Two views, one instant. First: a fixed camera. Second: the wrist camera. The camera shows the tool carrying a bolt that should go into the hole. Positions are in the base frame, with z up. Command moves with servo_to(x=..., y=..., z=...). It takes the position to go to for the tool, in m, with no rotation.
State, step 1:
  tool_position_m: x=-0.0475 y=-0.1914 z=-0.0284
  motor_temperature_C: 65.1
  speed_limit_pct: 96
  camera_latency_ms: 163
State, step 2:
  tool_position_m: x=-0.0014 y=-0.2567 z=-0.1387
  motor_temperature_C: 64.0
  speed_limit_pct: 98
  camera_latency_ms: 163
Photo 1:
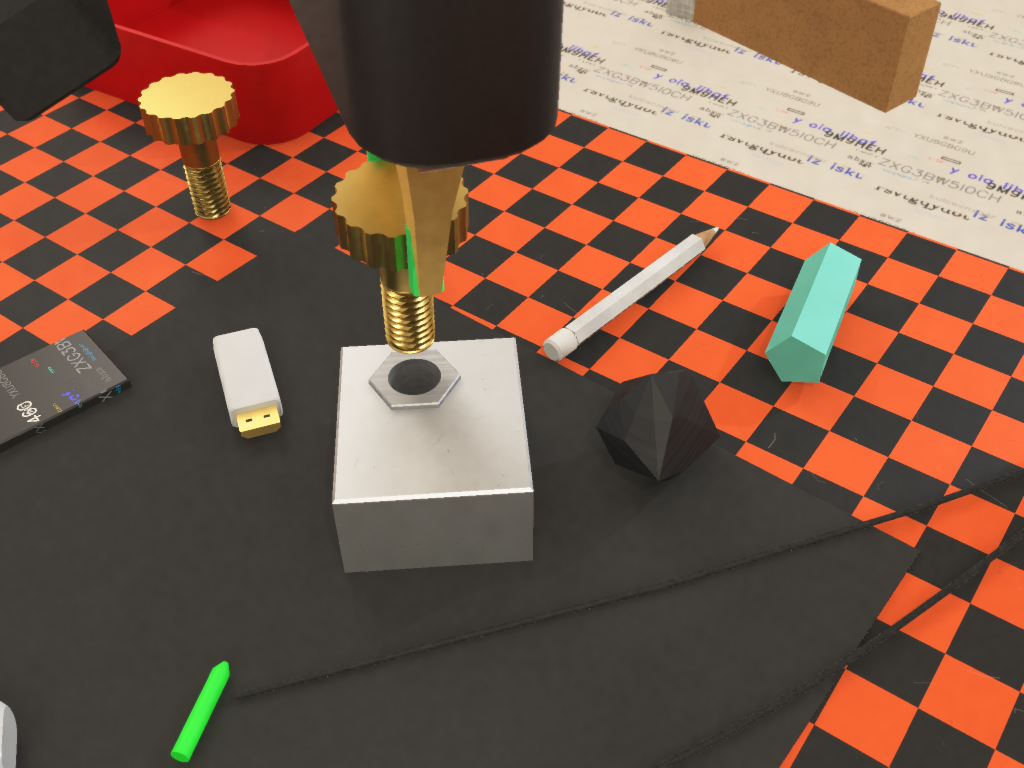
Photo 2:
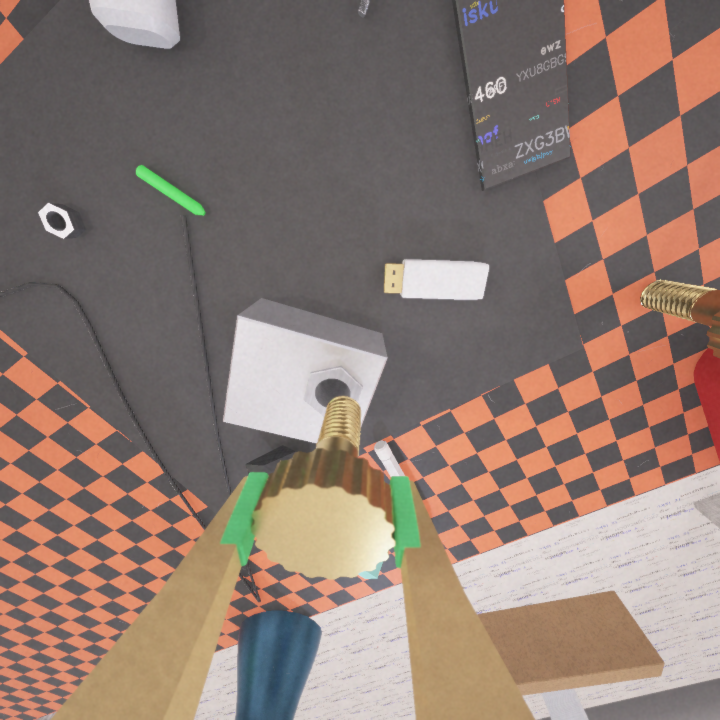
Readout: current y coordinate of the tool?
-0.2567
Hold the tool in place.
servo_to(x=-0.0014, y=-0.2567, z=-0.1387)
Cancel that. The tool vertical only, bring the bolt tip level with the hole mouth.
servo_to(x=-0.0014, y=-0.2567, z=-0.1497)
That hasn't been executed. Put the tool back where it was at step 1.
servo_to(x=-0.0475, y=-0.1914, z=-0.0284)
